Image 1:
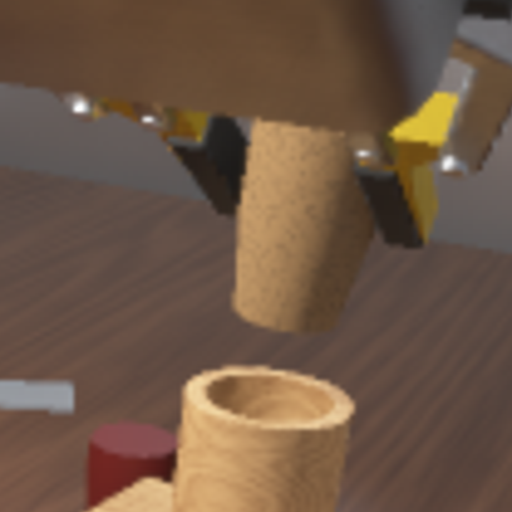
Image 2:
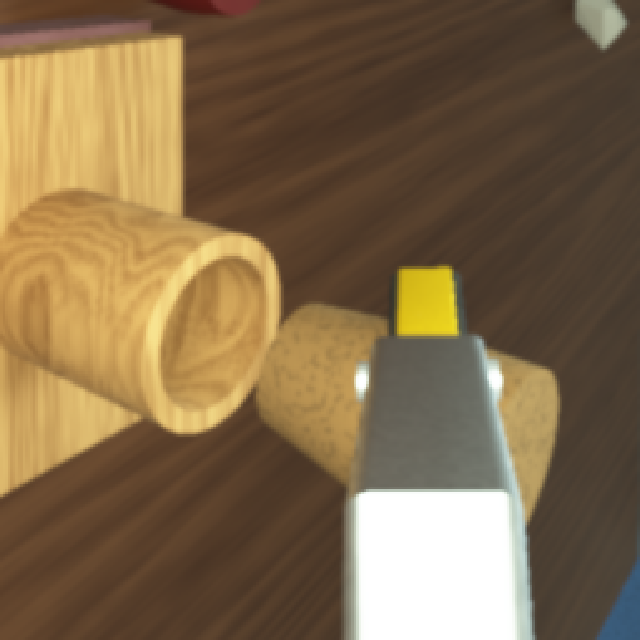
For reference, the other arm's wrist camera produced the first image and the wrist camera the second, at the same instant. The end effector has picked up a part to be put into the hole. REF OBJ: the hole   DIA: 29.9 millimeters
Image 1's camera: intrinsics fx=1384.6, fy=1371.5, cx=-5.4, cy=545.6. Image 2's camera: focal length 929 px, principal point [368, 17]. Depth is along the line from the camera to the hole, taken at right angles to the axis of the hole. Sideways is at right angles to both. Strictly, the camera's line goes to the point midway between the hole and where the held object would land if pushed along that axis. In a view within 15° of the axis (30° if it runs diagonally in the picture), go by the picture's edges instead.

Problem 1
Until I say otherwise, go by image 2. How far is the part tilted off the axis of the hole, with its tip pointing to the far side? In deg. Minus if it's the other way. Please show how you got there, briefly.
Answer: Tip at [298, 364]
30 mm back along its center line: [438, 430]
If it were straight, that would be at [438, 418]
The difference has a component of 4.1 px to the far side
At about 2.66 px/mm, that's 4.1 / 2.66 = 1.5 mm
Its rear end leans asin(1.5 / 30) = 3° that way, so its tip points to the near side
Answer: -3
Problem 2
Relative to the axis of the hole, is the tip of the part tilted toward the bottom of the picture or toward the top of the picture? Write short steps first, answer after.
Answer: Tip at [298, 364]
30 mm back along its center line: [438, 430]
If it were straight, that would be at [438, 418]
The difference has a component of 11.6 px toward the bottom of the picture
At about 6.47 px/mm, that's 11.6 / 6.47 = 1.8 mm
Its rear end leans asin(1.8 / 30) = 3° that way, so its tip points toward the top of the picture
Answer: Up
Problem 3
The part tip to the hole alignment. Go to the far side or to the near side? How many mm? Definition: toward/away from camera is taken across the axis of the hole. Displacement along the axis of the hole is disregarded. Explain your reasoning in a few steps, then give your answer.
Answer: Image 2: tip at [298, 364], hole at [216, 332]
Image 1: tip at [285, 314], hole at [268, 397]
Let g be the gap along the axis, d the offset away from image 2's camera, and s the offset downward in image 2
s ≈ 0.3 mm
In image 2 it looks 16.1 mm out along the axis: 0.77 g + 0.63 d = 16.1
In image 1 it looks 0.9 mm across the axis (right is positive): 0.84 d + 0.54 s = 0.9
Solving: g = 20.2 mm, d = 0.9 mm
Answer: 0.9 mm to the near side
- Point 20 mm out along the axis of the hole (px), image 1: [280, 314]
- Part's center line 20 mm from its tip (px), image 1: [305, 227]
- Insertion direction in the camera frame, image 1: [-0.04, 0.88, 0.47]
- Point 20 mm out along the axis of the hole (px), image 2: [295, 362]
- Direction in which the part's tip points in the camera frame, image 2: [-0.82, -0.16, 0.55]
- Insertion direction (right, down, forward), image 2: [-0.82, -0.08, 0.57]
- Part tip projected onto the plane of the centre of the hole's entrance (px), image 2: [218, 334]
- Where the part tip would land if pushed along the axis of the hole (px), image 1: [272, 397]
